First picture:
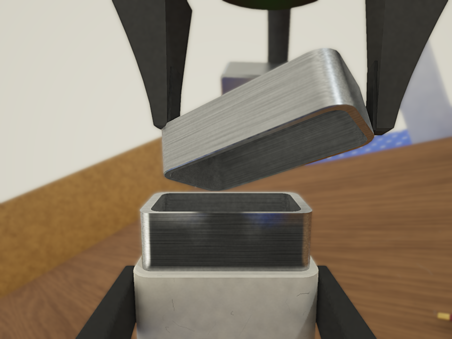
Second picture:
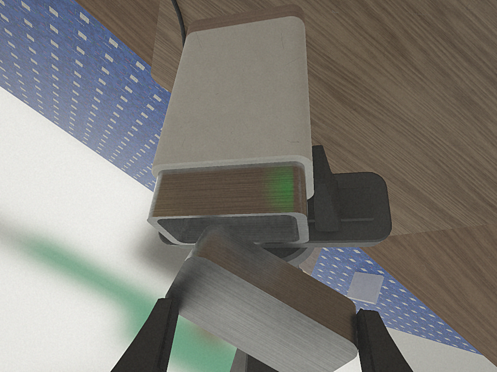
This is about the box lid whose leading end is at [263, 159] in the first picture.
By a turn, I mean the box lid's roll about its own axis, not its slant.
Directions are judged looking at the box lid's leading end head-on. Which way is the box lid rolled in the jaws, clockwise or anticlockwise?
Anticlockwise
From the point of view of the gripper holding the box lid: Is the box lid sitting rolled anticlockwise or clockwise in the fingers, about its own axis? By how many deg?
25 degrees clockwise
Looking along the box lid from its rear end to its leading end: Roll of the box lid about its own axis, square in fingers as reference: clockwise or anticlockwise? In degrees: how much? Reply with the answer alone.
25 degrees clockwise
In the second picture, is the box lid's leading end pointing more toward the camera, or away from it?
Away
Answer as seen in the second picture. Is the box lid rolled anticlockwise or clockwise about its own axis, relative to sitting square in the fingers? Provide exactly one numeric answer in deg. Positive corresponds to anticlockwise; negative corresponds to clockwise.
-25
